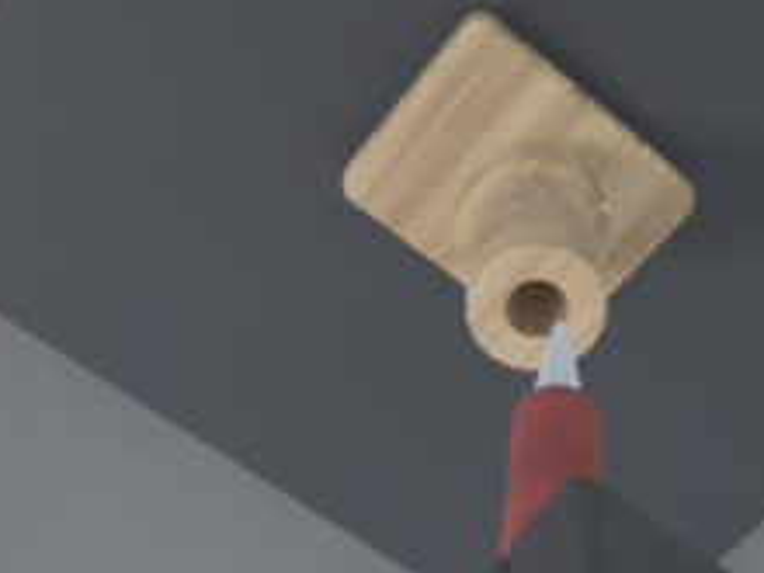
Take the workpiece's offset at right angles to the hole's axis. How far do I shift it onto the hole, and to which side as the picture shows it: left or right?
2.7 mm to the left

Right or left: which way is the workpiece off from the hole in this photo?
It's off to the right.

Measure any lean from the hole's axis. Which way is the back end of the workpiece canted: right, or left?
It's canted left.
